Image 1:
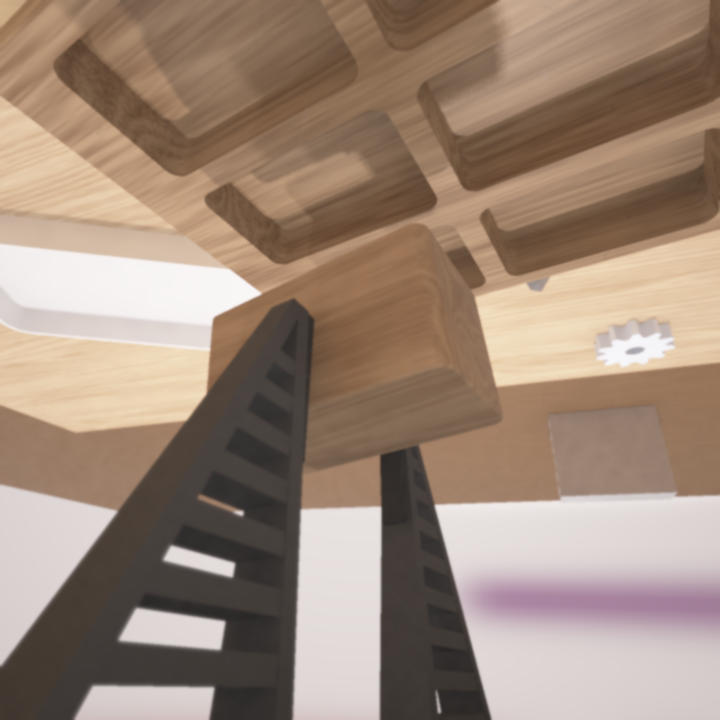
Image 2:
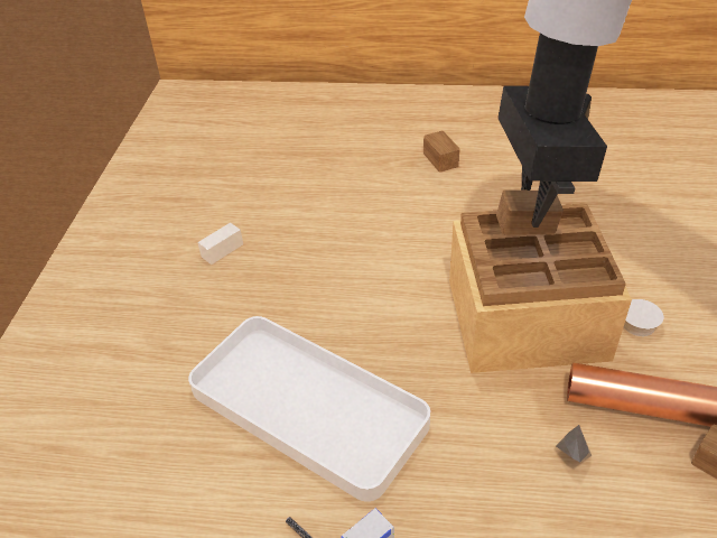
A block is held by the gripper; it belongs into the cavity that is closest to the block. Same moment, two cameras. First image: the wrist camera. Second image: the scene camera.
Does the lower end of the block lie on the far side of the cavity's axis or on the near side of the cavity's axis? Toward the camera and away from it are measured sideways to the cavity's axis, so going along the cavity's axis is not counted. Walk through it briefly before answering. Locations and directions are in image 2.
Image 2: leading end at (525, 224), cavity at (513, 248)
Image 1: leading end at (343, 309), cavity at (319, 201)
Let g be the gap along the axis, d the offset away from image 2's camera, and s the offset to the right in image 2
s ≈ 7.2 mm
In image 2 it looks 22.6 mm out along the axis: 0.75 g + 0.66 d = 22.6
In image 1 it looks 20.8 mm out along the axis: 0.71 g - 0.66 d - 0.25 s = 20.8
Solving: g = 31.0 mm, d = -0.9 mm
So: Near side

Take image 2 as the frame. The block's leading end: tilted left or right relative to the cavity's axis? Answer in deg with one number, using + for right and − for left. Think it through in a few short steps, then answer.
Leading end at (525, 224)
20 mm back along its center line: (530, 207)
If it were straight, that would be at (528, 206)
The difference has a component of 2.7 px right
At about 1.16 px/mm, that's 2.7 / 1.16 = 2.3 mm
Its rear end leans asin(2.3 / 20) = 7° that way, so its leading end points left
So: -7

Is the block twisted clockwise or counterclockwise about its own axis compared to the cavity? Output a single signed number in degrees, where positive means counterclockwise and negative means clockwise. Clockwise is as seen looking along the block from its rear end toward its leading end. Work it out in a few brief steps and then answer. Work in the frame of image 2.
Across its leading end, its midline runs from (499, 224) to (551, 224)
Matched to the cavity, that would run from (499, 224) to (551, 224)
So it's rolled about 0°
So: 0

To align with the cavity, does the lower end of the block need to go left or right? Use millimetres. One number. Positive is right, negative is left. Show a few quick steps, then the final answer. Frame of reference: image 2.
Leading end at (525, 224), cavity at (513, 248)
Gap along the axis ≈ 30.8 mm
Pushed straight in, it lands at (521, 249)
Its miss has a component of 7.9 px right
Scale that way ≈ 1.09 px/mm
Offset = 7.9 / 1.09 = 7.2 mm
So: -7.2

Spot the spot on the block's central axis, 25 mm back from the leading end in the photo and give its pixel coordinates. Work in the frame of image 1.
(352, 420)

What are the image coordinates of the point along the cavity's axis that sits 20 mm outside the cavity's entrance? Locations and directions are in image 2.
(516, 231)

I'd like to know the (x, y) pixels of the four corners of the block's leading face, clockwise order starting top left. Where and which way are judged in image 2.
(496, 213), (547, 214), (555, 235), (502, 234)

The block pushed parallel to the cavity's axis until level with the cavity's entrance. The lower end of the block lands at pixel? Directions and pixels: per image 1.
(349, 200)

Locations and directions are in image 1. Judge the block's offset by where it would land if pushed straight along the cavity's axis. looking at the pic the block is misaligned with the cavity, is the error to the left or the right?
to the right

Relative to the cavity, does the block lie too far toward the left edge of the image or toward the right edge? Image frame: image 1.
It lies too far toward the right edge.
